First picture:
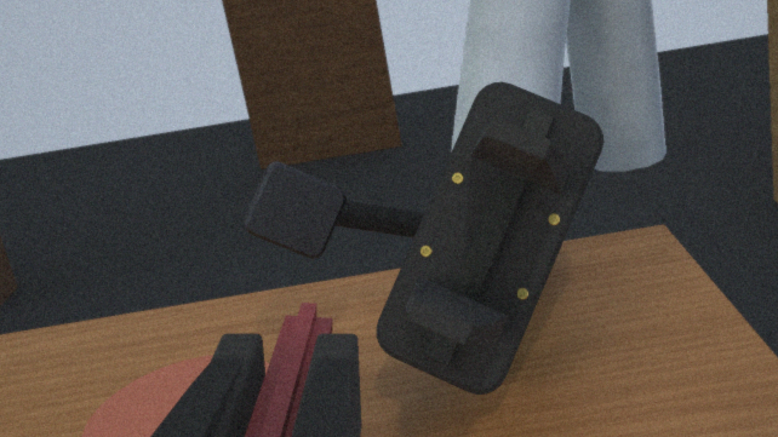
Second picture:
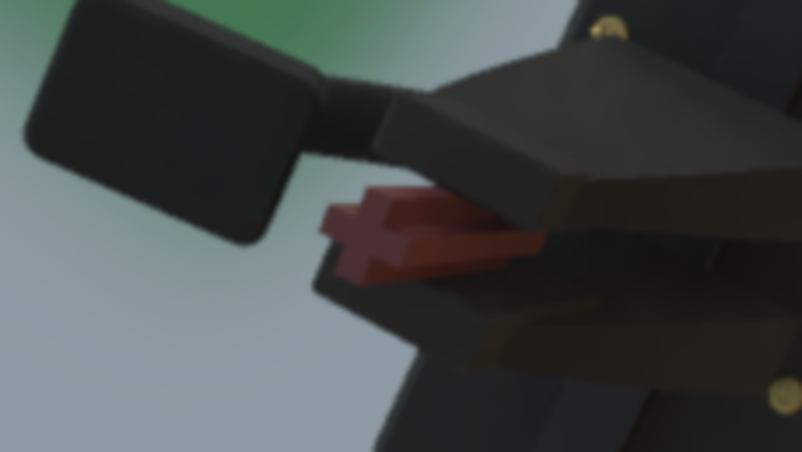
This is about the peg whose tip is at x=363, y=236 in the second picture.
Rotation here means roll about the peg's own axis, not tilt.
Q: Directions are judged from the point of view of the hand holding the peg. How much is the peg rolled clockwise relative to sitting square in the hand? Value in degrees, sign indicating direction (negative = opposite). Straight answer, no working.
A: 4
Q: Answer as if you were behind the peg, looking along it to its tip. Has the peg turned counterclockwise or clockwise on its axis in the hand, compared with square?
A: Clockwise
